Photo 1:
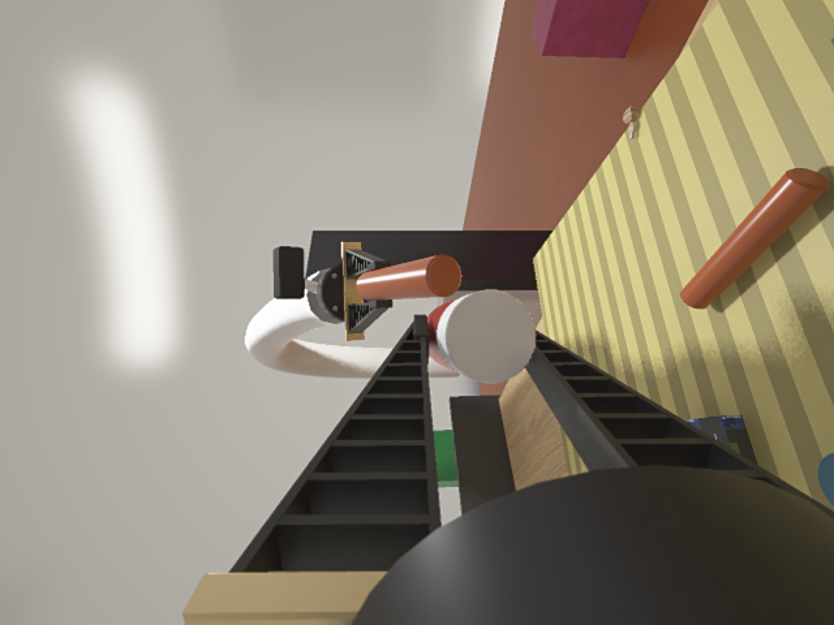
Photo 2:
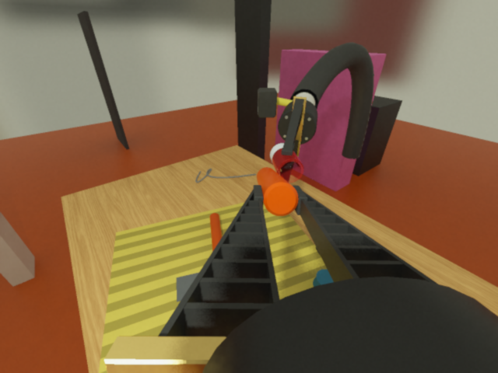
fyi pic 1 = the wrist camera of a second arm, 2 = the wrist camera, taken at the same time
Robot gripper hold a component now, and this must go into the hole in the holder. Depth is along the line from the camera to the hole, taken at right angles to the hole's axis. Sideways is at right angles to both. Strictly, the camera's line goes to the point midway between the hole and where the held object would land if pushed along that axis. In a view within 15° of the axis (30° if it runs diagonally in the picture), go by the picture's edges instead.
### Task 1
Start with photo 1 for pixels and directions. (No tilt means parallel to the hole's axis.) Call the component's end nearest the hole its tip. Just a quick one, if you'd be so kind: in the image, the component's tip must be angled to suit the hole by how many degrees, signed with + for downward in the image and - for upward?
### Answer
-3°
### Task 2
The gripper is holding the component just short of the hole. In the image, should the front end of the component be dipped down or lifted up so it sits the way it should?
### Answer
up
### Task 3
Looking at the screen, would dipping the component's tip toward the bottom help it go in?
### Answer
No
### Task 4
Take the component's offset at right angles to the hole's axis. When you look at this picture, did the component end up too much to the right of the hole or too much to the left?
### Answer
left
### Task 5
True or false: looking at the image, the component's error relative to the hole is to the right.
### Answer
False
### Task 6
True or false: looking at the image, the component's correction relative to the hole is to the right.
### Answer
True
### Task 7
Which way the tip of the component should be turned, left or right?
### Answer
It should be turned to the left.
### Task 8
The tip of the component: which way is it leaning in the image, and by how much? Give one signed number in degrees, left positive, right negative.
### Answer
-20°
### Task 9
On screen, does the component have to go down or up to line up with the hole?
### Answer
Down
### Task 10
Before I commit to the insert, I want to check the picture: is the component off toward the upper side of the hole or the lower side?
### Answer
It's off toward the upper side in the picture.
